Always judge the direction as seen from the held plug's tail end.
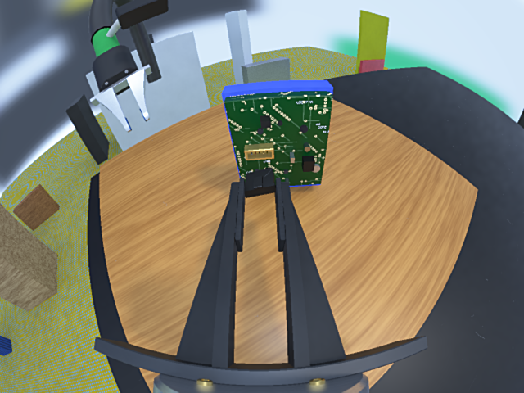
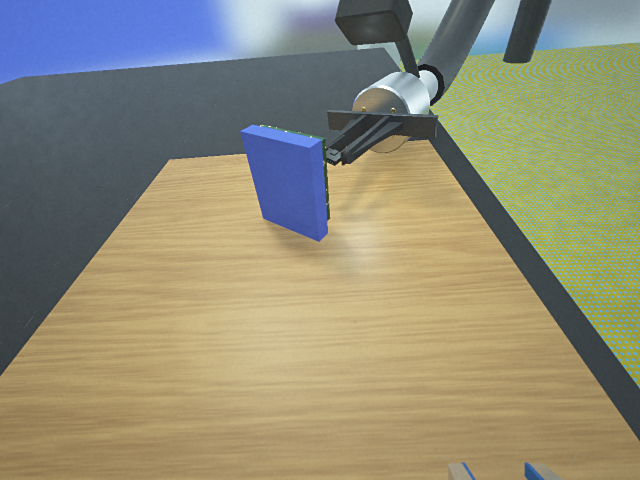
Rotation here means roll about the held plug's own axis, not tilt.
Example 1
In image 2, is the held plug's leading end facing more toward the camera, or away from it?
toward
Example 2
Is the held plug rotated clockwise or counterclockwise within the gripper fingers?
counterclockwise
